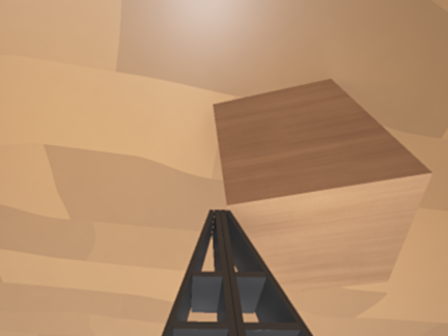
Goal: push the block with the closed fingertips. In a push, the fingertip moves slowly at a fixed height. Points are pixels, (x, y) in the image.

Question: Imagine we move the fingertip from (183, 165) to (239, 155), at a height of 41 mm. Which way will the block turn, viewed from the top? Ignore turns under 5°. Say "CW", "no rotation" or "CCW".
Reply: CW
